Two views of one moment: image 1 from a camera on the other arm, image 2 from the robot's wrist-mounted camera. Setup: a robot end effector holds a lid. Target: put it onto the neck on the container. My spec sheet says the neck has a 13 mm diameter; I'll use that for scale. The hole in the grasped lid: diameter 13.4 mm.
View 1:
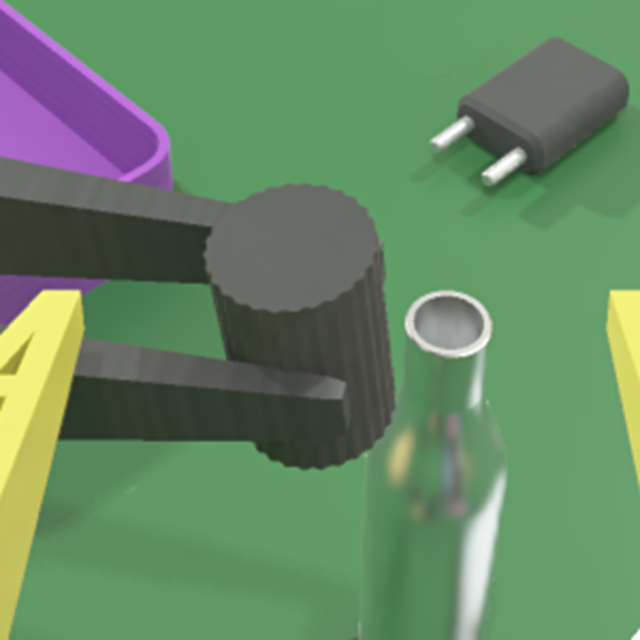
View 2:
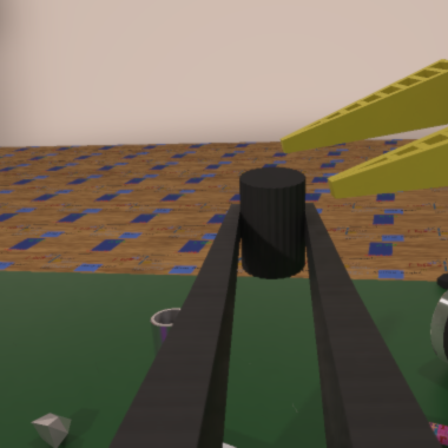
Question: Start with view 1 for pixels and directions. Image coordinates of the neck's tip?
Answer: [448, 322]
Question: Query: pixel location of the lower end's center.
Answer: [317, 402]
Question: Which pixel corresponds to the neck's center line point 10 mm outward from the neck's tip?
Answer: [452, 275]
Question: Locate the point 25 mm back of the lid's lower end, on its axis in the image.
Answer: [294, 262]
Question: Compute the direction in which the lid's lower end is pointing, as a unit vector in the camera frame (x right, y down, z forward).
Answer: [0.08, 0.79, 0.61]
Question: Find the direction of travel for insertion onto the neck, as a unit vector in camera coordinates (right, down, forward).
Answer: [-0.02, 0.81, 0.59]
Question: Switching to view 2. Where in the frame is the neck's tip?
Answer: [170, 316]
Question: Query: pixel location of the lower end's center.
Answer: [273, 264]
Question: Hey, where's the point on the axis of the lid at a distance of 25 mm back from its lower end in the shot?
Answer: [272, 186]
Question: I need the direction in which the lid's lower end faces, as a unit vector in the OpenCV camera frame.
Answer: [0.00, 0.95, 0.31]
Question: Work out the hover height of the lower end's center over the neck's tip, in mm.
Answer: 20.8 mm
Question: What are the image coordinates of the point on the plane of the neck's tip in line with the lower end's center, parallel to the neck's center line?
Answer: [277, 327]
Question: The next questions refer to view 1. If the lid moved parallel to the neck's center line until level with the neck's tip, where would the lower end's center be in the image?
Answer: [317, 505]
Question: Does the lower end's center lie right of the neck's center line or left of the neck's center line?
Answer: left
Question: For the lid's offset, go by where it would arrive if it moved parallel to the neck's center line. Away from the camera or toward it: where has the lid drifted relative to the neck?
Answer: Toward it
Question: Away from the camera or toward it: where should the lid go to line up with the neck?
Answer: Away from it
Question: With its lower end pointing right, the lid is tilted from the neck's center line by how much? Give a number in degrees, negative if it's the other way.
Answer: 6
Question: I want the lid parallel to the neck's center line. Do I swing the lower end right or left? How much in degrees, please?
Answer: left, 6 degrees
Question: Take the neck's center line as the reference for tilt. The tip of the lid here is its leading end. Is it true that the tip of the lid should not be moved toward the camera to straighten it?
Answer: No
